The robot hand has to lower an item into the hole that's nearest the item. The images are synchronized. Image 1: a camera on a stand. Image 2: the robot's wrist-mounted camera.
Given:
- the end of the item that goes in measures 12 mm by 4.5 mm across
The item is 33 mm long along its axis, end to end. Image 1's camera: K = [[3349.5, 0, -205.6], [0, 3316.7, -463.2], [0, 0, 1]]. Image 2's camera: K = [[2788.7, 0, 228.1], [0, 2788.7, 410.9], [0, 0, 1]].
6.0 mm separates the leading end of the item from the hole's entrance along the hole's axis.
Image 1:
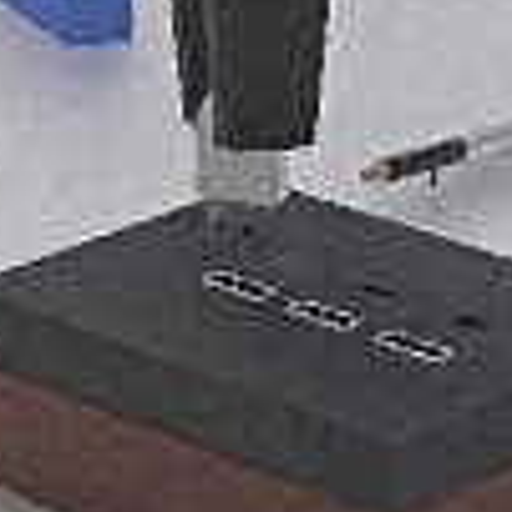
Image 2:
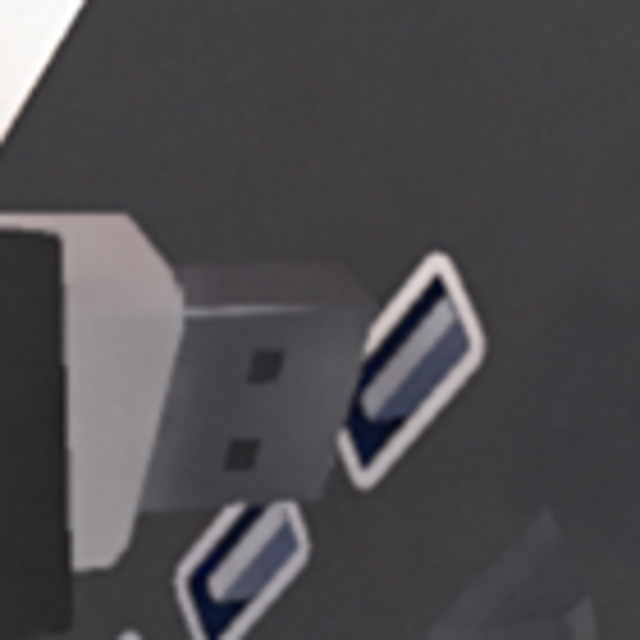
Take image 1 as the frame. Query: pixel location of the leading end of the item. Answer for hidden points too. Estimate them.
(236, 251)

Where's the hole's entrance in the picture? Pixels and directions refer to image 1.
(238, 285)

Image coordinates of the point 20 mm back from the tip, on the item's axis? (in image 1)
(241, 154)

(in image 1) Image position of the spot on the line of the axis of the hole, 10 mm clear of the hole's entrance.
(240, 235)

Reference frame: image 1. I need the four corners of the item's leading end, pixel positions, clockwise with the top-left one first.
(209, 241), (270, 252), (264, 261), (203, 250)

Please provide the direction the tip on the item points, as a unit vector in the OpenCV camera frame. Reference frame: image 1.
[-0.02, 0.98, 0.22]

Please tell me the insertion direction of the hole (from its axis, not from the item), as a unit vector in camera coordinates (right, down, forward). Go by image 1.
[-0.01, 0.99, 0.15]

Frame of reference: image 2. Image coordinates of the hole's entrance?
(400, 373)

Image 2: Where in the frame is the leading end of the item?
(333, 382)

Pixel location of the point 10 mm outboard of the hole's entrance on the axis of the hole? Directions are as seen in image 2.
(242, 382)

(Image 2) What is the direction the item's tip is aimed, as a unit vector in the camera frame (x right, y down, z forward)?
[0.88, -0.05, 0.47]

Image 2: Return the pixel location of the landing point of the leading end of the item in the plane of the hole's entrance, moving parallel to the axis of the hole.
(427, 376)

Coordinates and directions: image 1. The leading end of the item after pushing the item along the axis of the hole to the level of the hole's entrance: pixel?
(235, 281)

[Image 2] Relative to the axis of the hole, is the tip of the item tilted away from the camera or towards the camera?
towards

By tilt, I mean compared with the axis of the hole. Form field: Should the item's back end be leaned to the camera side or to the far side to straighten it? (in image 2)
The back end should be leaned 4° to the camera side.

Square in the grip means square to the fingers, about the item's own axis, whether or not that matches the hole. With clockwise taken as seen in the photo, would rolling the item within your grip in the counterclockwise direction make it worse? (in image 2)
No

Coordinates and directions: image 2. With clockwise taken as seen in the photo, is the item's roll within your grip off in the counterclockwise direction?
No

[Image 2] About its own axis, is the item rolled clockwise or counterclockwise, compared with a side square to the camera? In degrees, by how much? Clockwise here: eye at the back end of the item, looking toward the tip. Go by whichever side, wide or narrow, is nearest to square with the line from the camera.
clockwise, 34 degrees

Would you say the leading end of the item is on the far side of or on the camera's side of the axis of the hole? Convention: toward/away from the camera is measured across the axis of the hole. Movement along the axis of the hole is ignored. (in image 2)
camera's side

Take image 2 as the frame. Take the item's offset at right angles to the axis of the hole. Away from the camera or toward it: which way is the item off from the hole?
toward

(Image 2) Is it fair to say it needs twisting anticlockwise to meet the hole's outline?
No

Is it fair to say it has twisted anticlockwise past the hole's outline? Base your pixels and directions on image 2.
Yes
